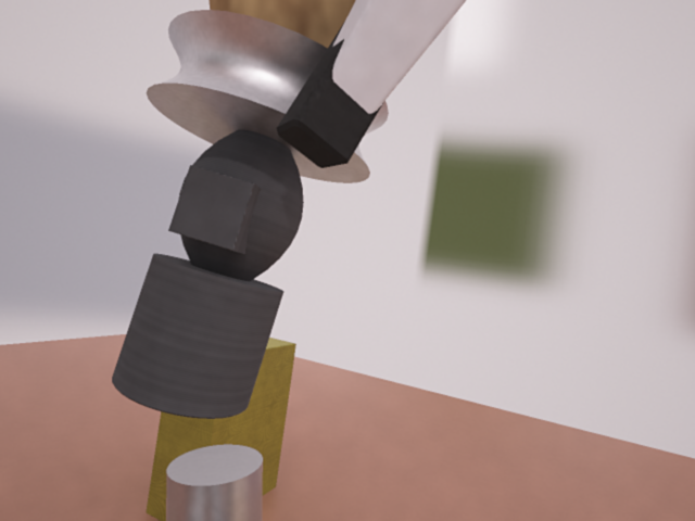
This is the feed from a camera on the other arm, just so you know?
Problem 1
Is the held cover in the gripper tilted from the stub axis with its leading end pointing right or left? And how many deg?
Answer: left, 17°
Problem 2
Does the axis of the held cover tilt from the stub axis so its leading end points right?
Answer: no
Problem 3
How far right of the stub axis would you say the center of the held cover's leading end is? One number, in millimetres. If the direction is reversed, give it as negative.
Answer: -5.1
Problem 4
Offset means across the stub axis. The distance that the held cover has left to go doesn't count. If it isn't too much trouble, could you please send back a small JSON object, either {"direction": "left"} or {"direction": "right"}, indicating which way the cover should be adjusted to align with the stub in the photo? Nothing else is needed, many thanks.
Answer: {"direction": "right"}
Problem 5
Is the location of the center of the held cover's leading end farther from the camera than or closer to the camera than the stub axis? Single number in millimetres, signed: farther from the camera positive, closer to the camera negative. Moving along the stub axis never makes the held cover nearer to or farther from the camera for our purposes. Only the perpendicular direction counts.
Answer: -1.4
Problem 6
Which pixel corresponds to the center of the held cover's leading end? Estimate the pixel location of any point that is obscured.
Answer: (182, 391)
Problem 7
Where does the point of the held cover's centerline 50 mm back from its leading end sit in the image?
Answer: (280, 90)
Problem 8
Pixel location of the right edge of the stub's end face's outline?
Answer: (262, 456)
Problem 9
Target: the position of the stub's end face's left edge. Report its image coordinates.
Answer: (166, 469)
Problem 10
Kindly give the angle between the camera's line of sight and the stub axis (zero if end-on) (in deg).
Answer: 67°
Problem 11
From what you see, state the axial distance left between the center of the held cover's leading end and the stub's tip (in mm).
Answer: 12.3 mm
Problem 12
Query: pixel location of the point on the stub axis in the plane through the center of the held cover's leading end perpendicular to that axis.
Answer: (216, 386)
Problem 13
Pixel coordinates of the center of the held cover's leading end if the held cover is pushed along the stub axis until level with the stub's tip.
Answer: (182, 471)
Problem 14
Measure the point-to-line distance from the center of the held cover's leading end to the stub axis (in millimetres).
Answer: 5.3 mm
